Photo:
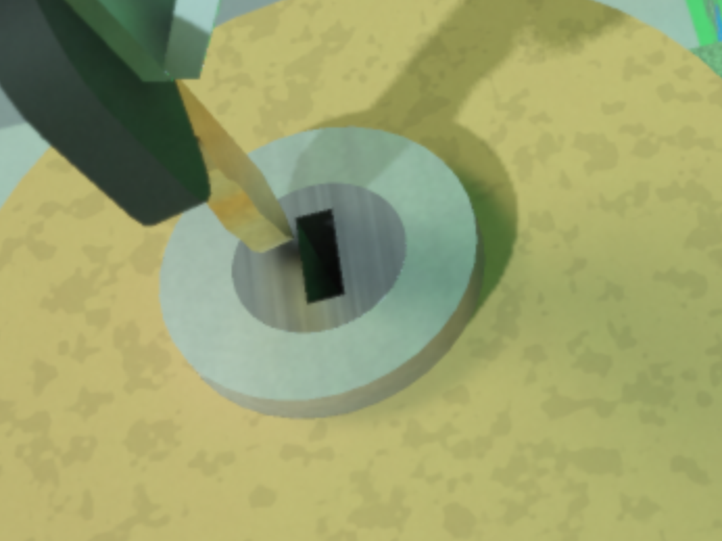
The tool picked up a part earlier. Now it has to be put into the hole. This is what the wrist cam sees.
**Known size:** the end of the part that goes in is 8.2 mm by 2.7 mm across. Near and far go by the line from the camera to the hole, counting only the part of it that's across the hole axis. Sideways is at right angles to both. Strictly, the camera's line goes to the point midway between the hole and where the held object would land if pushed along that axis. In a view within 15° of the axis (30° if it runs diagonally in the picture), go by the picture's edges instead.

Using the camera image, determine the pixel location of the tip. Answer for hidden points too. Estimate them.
(274, 233)
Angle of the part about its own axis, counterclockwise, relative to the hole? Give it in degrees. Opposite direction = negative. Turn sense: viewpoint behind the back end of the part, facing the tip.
10
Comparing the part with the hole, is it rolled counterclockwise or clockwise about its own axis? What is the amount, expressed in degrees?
Counterclockwise, 10 degrees
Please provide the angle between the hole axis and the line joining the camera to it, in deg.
33 degrees
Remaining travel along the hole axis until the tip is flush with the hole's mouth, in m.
0.0018 m
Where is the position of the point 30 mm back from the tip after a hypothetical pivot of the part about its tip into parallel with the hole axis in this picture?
(139, 14)
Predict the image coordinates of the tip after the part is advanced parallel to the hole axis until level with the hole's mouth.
(280, 243)
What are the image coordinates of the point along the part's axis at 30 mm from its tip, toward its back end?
(102, 50)
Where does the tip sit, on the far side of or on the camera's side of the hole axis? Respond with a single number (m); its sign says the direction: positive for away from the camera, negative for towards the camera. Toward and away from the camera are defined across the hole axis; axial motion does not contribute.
0.0029
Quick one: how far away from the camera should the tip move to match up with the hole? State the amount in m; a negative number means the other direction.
-0.0029
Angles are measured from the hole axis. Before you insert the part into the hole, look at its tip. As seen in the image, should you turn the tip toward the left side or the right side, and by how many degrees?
The left side, 6 degrees
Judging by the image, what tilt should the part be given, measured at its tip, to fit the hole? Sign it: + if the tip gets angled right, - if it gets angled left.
-6°
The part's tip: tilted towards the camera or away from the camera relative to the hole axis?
Away
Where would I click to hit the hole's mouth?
(320, 255)
